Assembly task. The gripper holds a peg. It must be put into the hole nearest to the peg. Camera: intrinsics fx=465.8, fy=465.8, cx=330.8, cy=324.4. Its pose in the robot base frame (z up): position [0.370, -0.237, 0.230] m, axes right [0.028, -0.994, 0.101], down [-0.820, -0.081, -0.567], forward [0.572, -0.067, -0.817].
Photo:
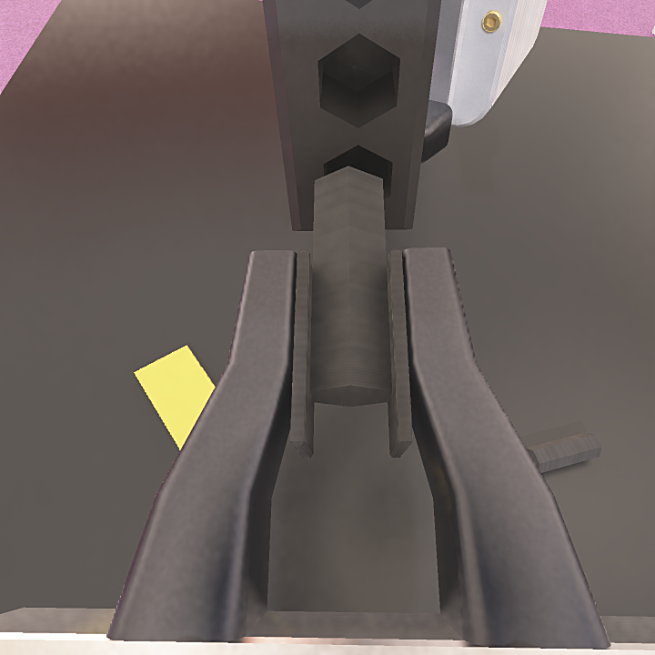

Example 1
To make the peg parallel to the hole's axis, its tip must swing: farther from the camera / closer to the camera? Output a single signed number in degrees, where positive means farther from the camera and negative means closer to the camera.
+16.5

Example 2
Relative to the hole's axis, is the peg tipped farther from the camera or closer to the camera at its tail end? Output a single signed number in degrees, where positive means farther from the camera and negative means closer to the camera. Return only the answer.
+16.5

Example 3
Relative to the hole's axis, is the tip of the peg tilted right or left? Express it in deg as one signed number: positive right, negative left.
-0.1

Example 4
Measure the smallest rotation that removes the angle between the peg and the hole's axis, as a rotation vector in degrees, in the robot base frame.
[0, 16, -3]

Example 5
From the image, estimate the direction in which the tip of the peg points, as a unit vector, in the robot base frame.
[0.98, 0.04, 0.22]

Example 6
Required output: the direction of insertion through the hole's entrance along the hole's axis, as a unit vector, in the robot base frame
[1.00, 0.00, -0.07]
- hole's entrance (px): (357, 180)
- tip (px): (348, 192)
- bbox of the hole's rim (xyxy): [323, 147, 392, 210]
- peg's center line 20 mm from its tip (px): (349, 291)
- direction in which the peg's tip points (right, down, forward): [0.01, -0.93, 0.38]
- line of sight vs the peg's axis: 51.9 degrees
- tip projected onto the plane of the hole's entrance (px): (348, 180)
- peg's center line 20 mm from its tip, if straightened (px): (348, 270)
